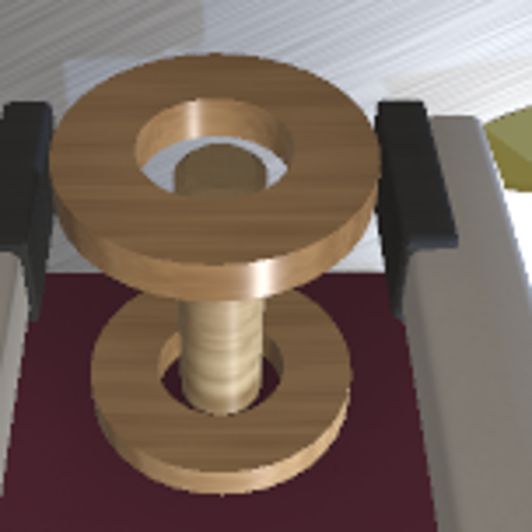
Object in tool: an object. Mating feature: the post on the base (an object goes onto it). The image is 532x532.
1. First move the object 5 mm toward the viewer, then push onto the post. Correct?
No. That move goes the wrong way. Shift the object 5 mm away from the viewer. Then slide it straight on.

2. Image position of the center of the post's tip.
(220, 165)

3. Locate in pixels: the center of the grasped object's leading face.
(214, 184)

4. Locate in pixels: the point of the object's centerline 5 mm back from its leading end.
(214, 153)

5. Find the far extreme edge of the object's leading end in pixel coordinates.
(214, 89)

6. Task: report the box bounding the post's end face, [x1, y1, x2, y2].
[185, 143, 256, 188]

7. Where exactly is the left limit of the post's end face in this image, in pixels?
(185, 165)

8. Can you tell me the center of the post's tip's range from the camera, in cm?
13.8 cm

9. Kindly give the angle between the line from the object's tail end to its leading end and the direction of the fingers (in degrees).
90

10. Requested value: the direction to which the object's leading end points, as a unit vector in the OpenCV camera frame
[0.01, 0.80, 0.60]

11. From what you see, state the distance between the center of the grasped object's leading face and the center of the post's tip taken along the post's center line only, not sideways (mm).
1

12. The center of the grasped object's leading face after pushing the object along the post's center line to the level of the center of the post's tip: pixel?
(214, 191)
